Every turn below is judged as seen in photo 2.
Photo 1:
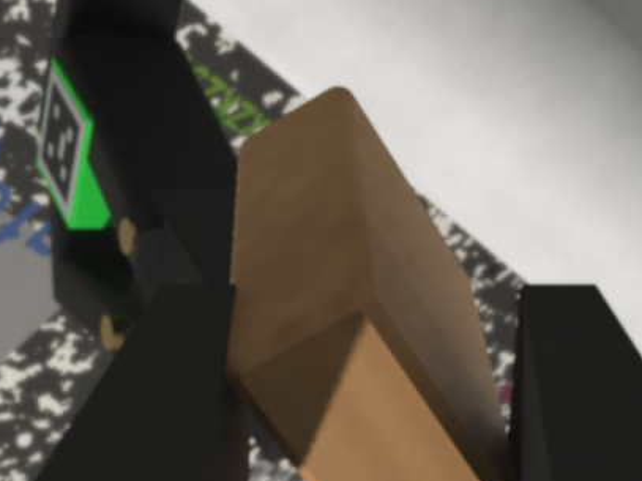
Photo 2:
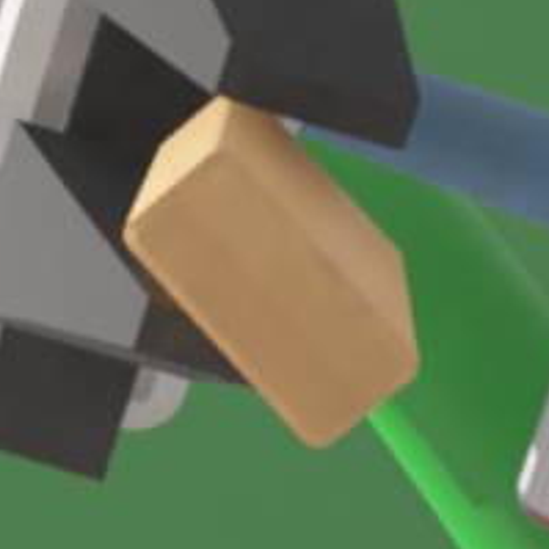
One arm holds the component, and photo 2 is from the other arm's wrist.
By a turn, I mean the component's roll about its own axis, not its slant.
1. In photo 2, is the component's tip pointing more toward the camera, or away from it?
Toward

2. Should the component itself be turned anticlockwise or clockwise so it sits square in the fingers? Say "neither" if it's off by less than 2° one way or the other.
Anticlockwise

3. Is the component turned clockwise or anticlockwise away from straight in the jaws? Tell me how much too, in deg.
31° clockwise
